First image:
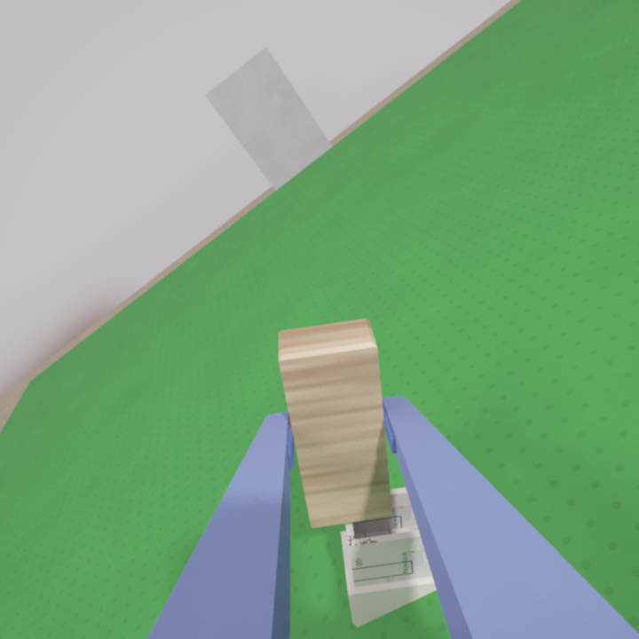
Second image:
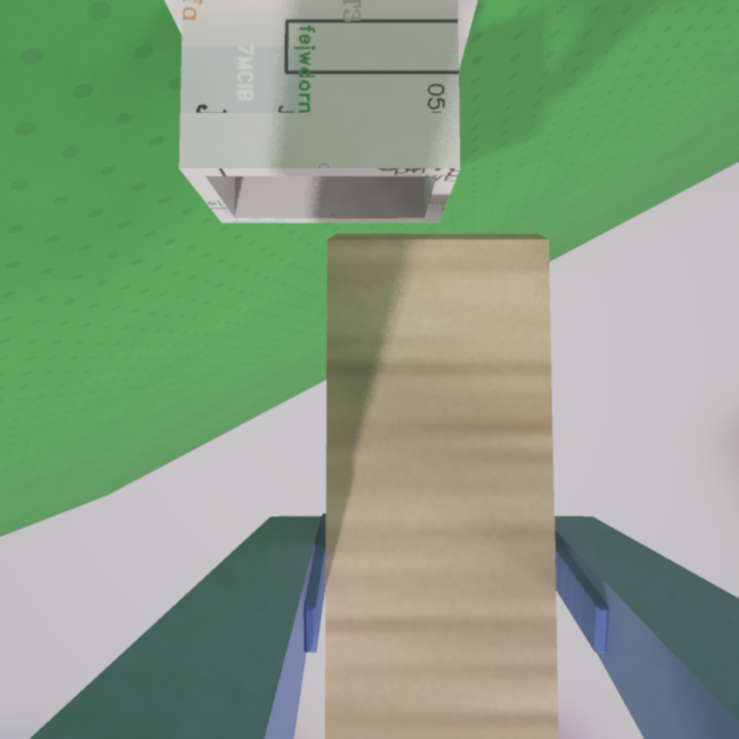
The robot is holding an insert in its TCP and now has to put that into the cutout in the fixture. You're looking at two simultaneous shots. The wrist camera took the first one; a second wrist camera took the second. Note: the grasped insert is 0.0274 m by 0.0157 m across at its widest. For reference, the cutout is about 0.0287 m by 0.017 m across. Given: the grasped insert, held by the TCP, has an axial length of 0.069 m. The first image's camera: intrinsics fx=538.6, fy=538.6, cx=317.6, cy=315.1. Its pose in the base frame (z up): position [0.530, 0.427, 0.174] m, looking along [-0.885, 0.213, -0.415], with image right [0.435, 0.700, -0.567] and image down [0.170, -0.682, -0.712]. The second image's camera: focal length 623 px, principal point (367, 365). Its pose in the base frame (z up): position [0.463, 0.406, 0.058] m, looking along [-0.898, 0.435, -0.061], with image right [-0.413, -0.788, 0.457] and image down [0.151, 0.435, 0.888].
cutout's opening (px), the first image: (392, 513)
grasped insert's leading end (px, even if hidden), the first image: (349, 506)
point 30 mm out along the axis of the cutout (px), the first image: (386, 449)
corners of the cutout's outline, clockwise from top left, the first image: (349, 500), (426, 489), (438, 527), (354, 539)
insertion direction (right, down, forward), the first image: [0.13, 0.87, 0.47]
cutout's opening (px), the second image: (325, 199)
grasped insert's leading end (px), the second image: (431, 247)
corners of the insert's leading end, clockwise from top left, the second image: (336, 233), (537, 233), (512, 259), (340, 259)
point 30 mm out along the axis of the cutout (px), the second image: (324, 418)
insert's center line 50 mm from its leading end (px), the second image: (434, 624)
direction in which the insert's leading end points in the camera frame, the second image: [0.00, -1.00, 0.07]
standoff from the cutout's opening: 6.8 mm
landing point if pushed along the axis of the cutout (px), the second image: (431, 198)
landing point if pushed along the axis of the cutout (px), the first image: (351, 519)
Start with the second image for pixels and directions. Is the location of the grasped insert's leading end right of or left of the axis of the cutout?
right
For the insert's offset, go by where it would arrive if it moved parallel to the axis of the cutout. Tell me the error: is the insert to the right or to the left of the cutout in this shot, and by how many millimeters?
To the right, 14.4 millimeters
